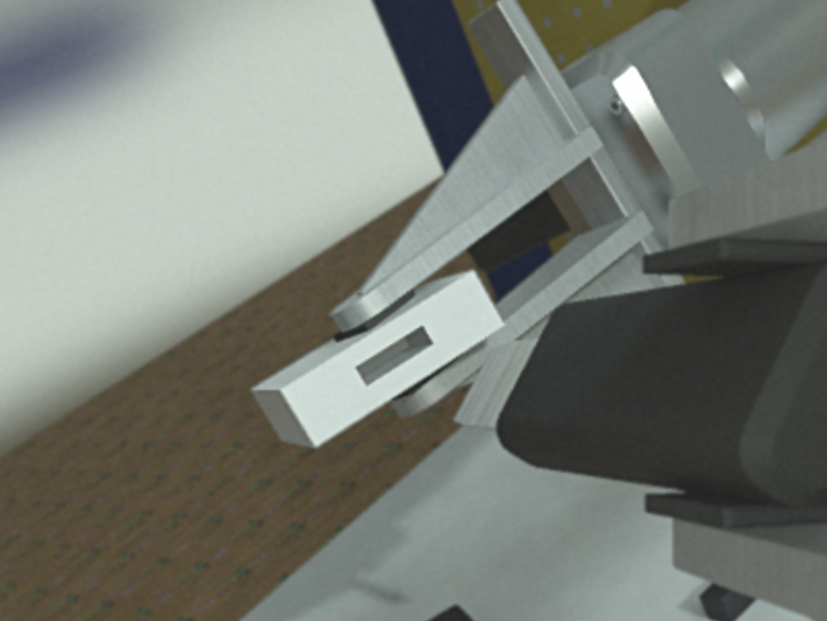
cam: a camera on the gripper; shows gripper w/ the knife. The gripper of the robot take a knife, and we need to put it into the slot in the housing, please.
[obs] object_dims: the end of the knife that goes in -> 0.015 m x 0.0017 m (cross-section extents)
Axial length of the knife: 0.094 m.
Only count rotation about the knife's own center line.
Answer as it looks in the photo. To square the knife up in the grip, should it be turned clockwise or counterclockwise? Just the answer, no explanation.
Counterclockwise

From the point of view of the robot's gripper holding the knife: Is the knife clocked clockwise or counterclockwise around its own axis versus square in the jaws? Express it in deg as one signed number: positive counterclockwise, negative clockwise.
-30
